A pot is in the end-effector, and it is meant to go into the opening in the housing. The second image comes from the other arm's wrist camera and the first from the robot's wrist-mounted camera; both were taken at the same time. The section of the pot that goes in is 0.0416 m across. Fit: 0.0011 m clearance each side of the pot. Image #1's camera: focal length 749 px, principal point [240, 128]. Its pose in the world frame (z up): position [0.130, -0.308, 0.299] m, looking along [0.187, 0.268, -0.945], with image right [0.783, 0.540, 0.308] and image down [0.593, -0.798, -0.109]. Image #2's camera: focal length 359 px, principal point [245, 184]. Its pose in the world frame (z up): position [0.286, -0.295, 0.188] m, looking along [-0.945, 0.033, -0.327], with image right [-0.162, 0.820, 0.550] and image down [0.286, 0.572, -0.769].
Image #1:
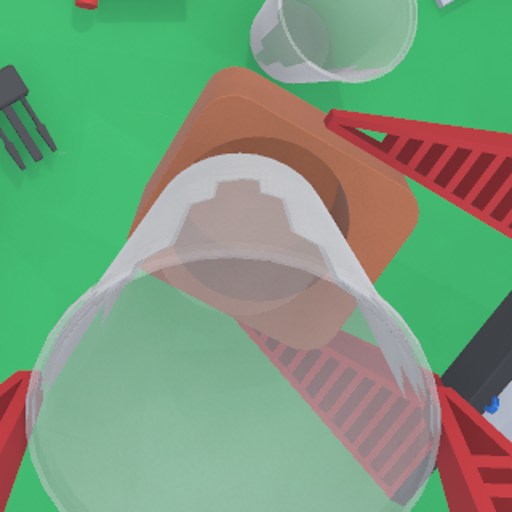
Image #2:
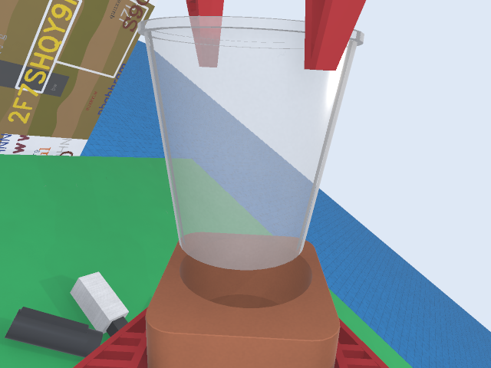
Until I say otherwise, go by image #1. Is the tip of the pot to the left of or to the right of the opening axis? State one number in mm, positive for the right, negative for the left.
-4.5
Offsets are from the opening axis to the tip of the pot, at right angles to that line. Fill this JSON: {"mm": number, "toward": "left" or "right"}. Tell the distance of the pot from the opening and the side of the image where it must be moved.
{"mm": 4.5, "toward": "right"}
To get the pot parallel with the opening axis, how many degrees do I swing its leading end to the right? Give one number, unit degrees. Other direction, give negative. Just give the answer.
0.0
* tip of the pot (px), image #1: [239, 237]
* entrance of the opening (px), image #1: [258, 222]
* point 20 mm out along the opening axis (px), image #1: [259, 263]
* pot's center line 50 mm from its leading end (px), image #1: [234, 375]
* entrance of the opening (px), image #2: [246, 267]
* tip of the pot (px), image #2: [241, 237]
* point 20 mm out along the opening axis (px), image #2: [248, 211]
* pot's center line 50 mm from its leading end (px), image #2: [248, 84]
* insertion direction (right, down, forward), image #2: [-0.05, 0.95, 0.30]
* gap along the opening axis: 8.8 mm
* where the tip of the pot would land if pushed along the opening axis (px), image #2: [240, 260]
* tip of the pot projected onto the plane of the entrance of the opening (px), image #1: [240, 221]
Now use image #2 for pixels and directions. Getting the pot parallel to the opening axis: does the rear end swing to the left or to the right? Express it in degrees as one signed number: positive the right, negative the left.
0.0
